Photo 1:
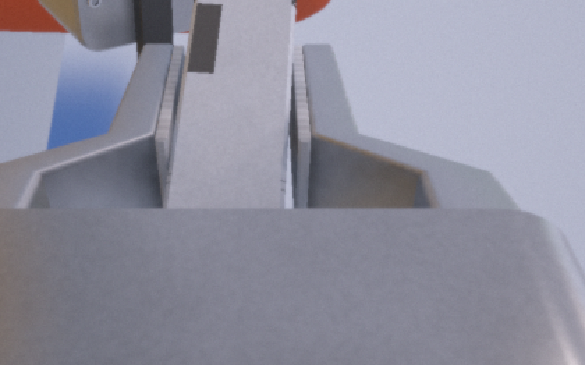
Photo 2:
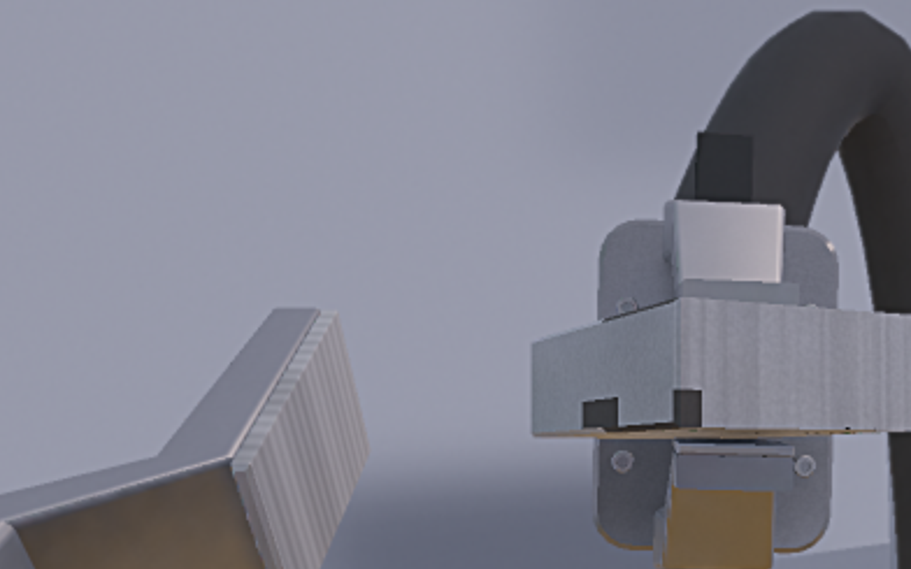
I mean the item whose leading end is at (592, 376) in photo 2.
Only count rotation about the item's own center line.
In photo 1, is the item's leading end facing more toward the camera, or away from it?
away
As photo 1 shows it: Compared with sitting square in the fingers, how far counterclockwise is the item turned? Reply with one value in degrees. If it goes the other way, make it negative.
-4
